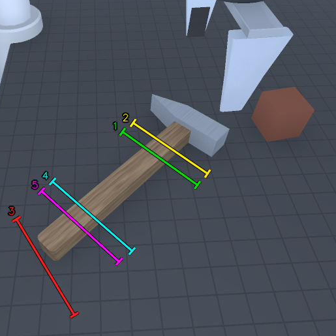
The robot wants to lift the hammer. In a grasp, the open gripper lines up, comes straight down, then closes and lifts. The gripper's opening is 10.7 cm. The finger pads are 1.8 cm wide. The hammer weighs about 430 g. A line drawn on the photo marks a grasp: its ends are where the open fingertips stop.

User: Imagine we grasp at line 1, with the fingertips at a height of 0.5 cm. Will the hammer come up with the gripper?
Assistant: Yes
